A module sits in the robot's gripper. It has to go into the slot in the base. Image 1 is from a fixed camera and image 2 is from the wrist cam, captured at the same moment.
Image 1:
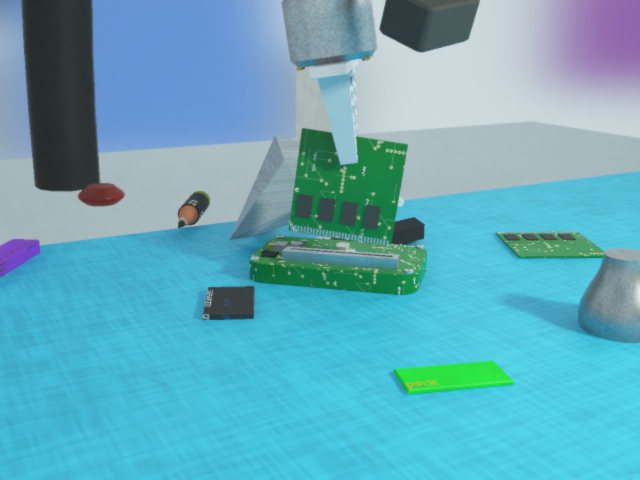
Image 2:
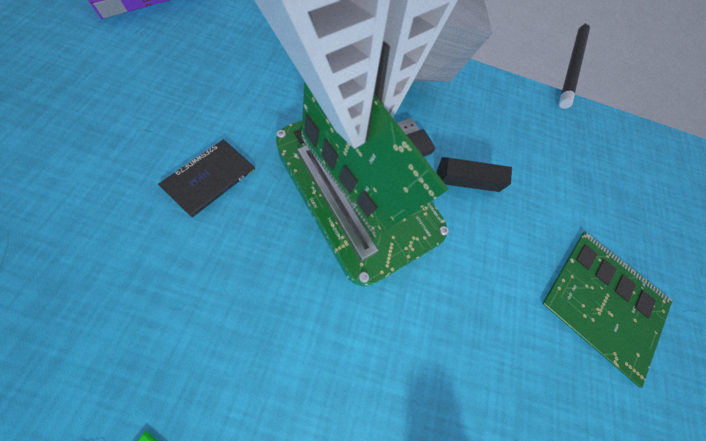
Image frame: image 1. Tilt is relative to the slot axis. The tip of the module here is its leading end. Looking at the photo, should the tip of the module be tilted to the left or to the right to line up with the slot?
To the right.
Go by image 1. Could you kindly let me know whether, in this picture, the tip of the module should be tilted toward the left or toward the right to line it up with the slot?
The tip should be tilted toward the right.
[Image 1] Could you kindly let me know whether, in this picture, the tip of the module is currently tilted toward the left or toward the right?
The tip is tilted toward the left.
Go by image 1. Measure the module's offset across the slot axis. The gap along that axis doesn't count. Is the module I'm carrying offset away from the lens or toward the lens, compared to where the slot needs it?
It's offset away from the lens.
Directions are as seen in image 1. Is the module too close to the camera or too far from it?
Too far
